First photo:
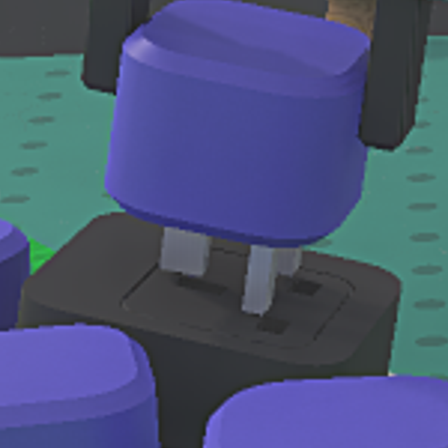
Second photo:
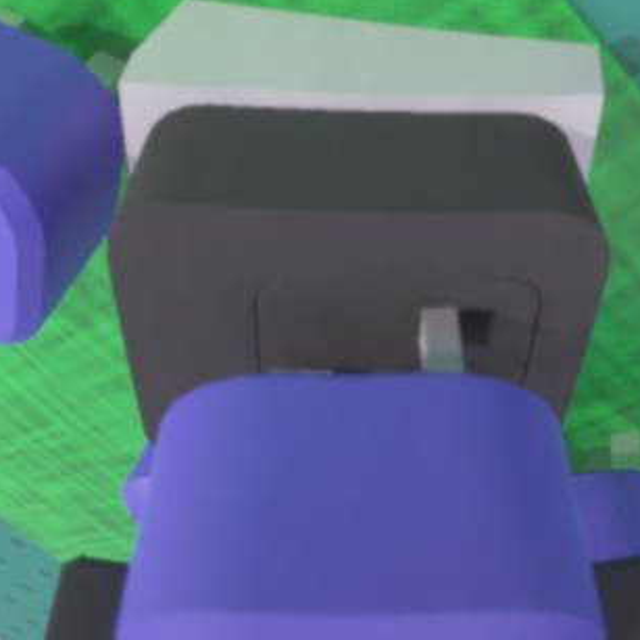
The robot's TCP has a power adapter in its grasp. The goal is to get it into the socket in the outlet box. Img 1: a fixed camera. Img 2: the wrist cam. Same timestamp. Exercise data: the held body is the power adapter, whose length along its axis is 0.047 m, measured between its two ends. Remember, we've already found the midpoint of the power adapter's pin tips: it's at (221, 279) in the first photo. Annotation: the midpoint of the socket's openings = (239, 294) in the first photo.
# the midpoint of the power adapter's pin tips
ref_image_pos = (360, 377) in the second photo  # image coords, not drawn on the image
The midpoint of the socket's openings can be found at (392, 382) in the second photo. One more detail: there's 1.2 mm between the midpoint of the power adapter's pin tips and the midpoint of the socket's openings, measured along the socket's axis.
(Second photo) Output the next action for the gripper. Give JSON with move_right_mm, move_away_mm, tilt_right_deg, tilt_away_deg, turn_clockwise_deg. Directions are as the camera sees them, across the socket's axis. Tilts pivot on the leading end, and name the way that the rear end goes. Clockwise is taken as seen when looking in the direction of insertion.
{"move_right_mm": 4.3, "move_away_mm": 2.7, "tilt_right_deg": 0, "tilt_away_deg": 0, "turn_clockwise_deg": 2}
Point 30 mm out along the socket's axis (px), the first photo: (262, 141)
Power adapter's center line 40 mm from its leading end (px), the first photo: (251, 74)
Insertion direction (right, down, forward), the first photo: [-0.16, 0.96, 0.23]
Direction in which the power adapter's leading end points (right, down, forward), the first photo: [-0.16, 0.96, 0.23]
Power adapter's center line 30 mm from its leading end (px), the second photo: (360, 575)
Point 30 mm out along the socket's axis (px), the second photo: (400, 575)
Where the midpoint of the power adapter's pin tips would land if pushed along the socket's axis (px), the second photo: (360, 370)
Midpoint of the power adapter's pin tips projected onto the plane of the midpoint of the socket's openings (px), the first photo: (220, 285)
